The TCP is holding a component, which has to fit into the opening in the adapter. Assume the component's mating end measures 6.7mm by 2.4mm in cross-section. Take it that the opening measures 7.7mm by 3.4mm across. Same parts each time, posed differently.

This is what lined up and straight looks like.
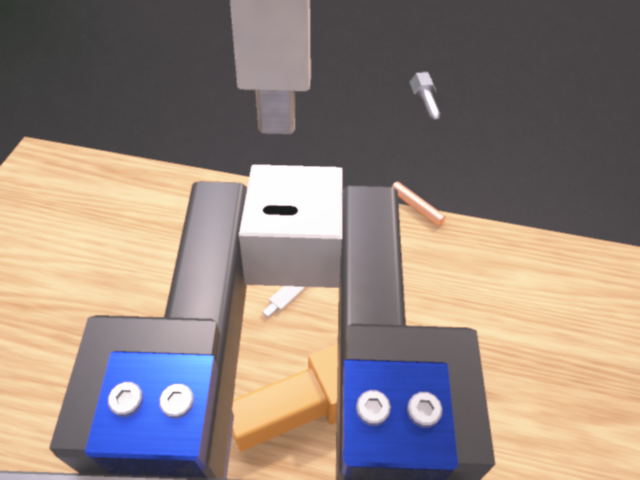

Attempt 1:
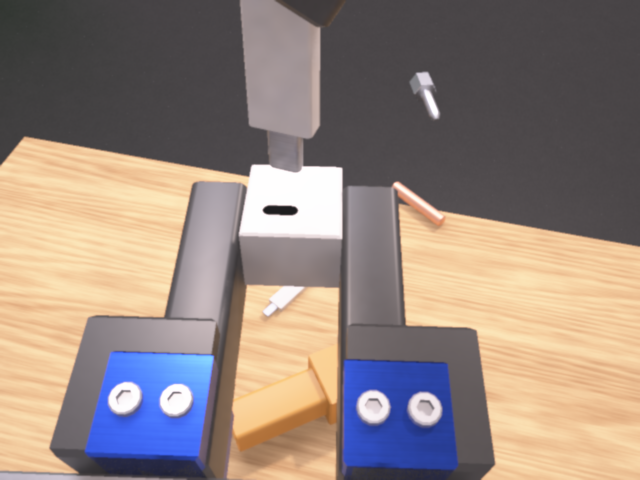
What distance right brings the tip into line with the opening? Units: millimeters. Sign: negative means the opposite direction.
-1
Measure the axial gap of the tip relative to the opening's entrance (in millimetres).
12

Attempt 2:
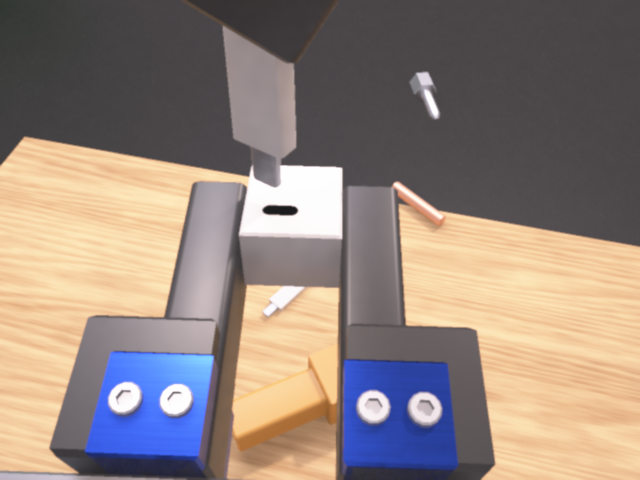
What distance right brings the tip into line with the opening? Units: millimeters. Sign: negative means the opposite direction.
+2
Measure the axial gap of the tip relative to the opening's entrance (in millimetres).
4

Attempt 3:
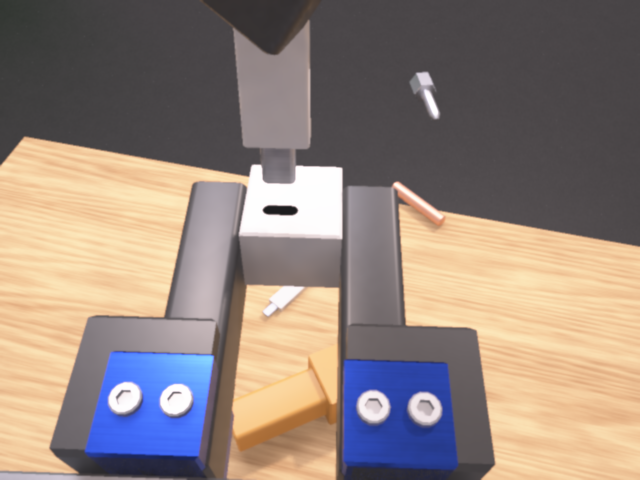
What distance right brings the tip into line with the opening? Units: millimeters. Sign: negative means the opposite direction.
0
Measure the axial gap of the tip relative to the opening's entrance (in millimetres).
8

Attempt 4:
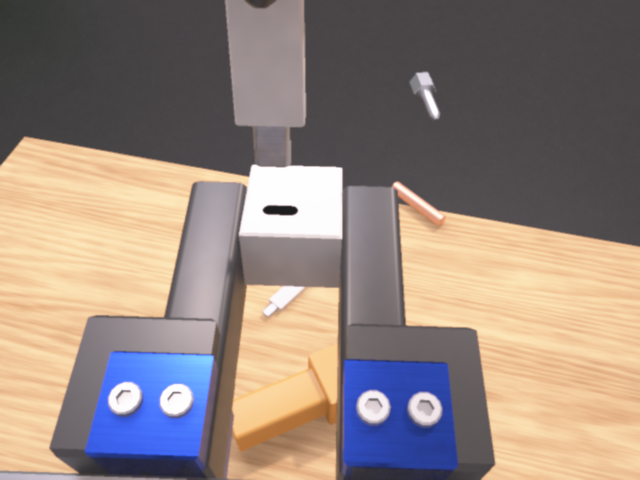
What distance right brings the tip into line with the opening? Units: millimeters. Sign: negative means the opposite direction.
+1
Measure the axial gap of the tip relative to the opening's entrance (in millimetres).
13

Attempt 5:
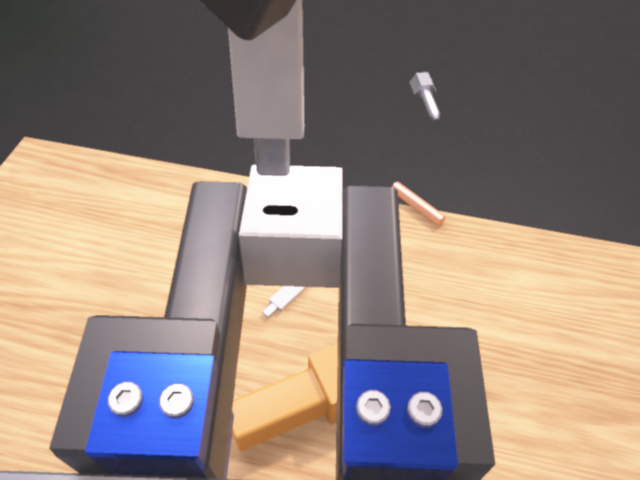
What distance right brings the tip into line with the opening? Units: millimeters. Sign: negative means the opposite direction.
+1
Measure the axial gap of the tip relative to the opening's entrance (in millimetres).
9

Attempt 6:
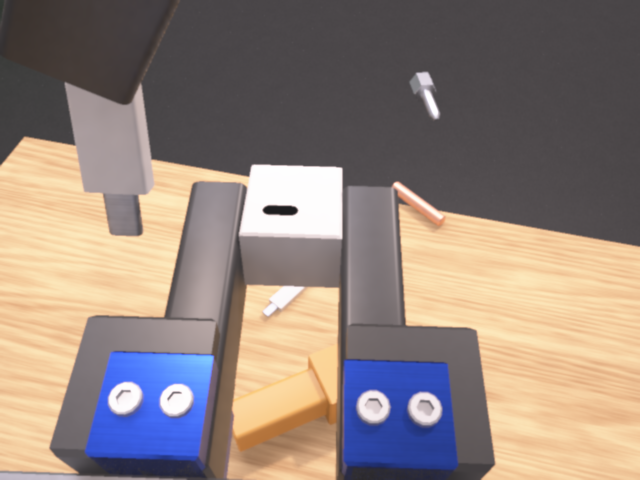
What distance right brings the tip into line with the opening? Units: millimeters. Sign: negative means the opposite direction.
+31
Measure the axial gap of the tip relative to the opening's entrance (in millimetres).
0

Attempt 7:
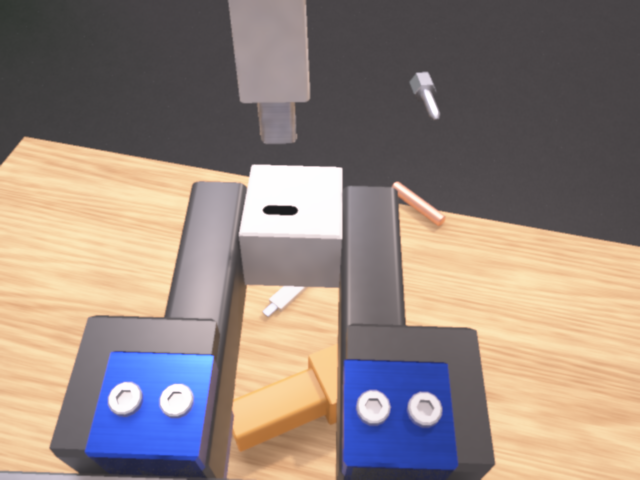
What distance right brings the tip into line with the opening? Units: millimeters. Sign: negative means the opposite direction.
0
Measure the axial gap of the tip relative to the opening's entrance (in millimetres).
16
